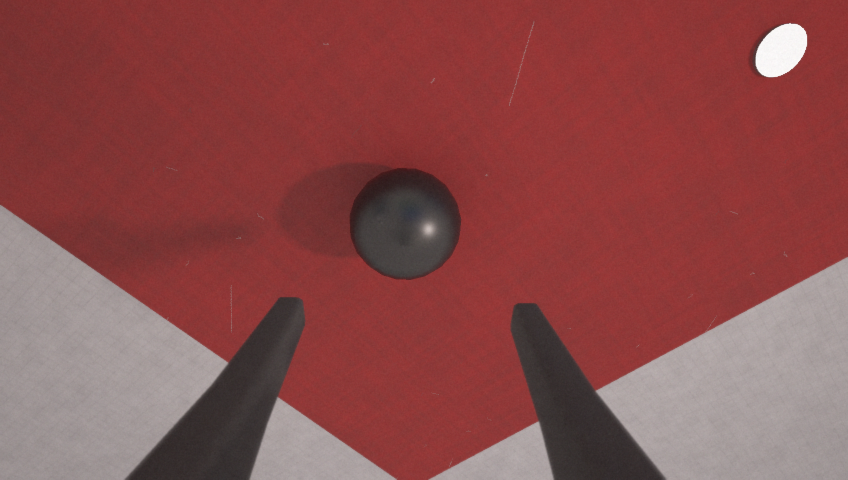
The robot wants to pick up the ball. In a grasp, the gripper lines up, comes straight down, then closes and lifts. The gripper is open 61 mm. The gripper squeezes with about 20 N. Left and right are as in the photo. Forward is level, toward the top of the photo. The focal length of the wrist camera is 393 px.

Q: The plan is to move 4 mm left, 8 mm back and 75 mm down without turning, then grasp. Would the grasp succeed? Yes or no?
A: Yes
